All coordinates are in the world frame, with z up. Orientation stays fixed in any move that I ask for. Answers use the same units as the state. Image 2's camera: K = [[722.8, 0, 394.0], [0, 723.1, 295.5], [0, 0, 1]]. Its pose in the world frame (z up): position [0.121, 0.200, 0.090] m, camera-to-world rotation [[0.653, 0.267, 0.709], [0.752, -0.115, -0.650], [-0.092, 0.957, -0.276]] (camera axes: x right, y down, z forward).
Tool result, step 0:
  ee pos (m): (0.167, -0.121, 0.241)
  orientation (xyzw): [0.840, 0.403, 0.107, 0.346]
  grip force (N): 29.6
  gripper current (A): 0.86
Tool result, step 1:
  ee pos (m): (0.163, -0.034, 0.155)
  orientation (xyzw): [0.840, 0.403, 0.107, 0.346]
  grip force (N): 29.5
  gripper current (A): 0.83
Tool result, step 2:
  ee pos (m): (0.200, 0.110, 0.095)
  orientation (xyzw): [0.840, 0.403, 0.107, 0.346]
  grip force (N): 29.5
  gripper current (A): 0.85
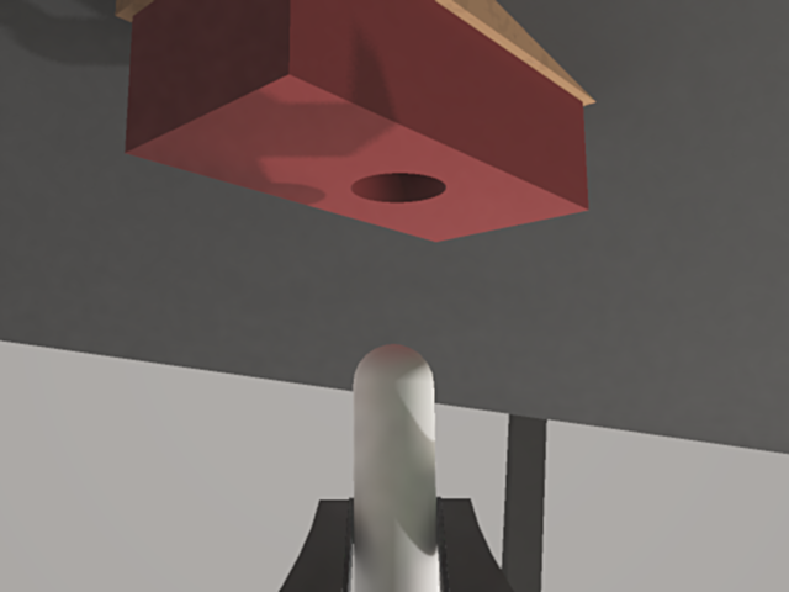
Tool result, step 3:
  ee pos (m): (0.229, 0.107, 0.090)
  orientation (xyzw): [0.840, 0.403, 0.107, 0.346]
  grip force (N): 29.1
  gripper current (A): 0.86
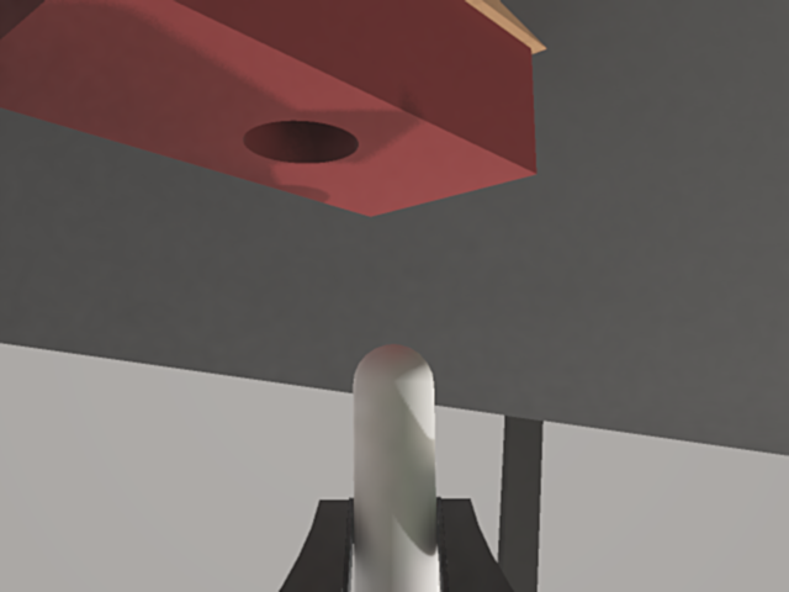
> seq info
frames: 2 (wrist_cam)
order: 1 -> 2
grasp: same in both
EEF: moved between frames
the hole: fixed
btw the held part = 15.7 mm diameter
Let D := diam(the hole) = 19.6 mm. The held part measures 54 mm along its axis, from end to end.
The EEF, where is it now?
(0.229, 0.107, 0.090)
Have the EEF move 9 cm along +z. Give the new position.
(0.229, 0.107, 0.180)
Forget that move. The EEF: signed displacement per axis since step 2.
(0.029, -0.003, -0.005)
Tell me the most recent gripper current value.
0.86 A
